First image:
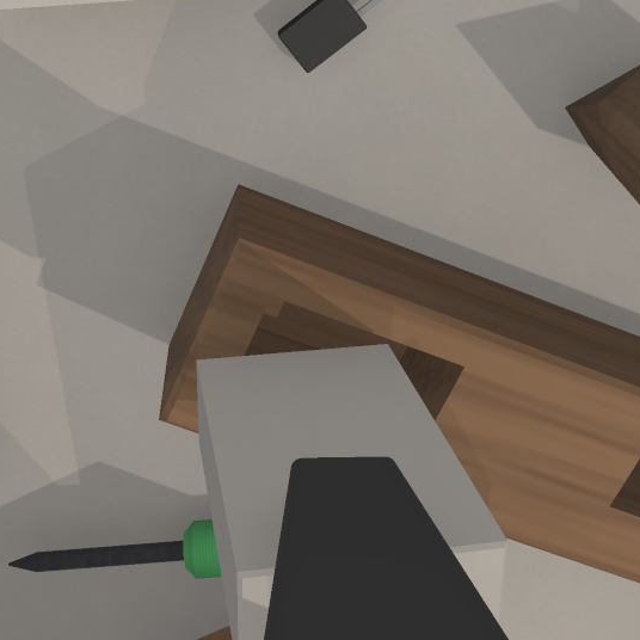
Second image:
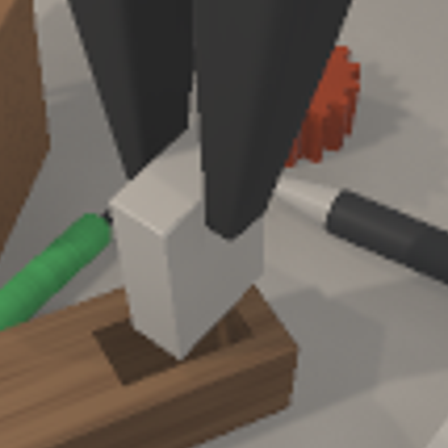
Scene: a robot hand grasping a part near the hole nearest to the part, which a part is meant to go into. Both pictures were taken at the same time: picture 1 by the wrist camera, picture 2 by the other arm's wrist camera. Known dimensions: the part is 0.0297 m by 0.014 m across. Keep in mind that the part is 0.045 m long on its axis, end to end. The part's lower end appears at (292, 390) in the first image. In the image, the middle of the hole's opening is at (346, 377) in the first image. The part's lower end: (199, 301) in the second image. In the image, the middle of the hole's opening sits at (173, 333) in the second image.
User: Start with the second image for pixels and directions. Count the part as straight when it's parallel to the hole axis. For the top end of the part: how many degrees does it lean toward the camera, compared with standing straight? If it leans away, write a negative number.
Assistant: +7°
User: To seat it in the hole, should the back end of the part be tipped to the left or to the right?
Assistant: right
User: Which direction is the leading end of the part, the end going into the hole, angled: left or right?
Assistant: right
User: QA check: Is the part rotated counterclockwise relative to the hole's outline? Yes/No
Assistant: Yes
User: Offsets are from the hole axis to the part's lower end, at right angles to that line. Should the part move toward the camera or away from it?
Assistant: toward
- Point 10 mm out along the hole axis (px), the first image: (354, 414)
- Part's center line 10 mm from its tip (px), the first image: (306, 427)
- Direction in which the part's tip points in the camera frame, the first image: [-0.15, -0.30, 0.94]
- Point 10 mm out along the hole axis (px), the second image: (173, 305)
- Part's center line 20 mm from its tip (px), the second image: (194, 249)
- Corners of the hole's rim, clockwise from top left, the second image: (91, 331), (219, 284), (254, 336), (123, 387)
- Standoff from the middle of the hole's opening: 4 mm
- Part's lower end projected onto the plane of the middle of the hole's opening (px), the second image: (198, 312)
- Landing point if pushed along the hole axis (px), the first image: (291, 377)
